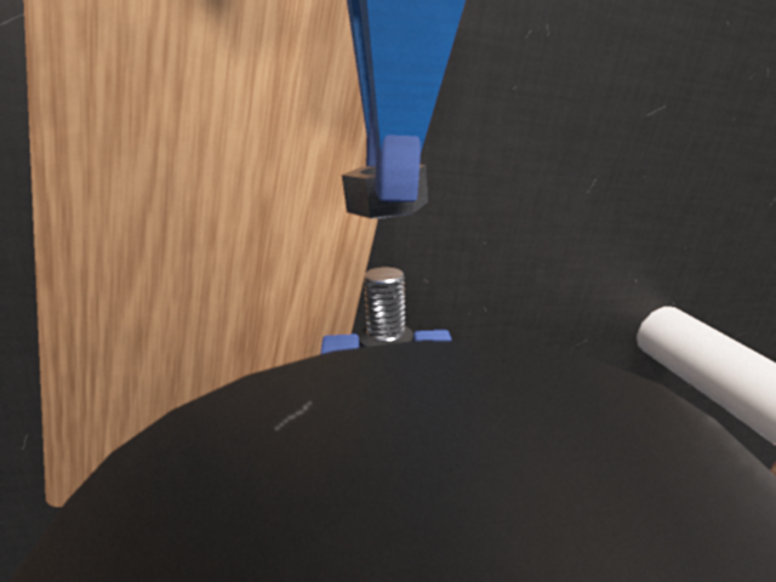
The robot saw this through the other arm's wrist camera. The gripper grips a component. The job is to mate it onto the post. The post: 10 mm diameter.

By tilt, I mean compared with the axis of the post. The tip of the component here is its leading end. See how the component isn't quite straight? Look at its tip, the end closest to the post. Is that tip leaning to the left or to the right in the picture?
Right
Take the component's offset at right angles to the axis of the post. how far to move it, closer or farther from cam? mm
farther, 2 mm
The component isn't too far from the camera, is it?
No, it isn't.
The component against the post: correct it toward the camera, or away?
away
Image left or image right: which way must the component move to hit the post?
Image left
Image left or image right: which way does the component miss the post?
Image right
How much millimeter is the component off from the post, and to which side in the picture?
1 mm to the right
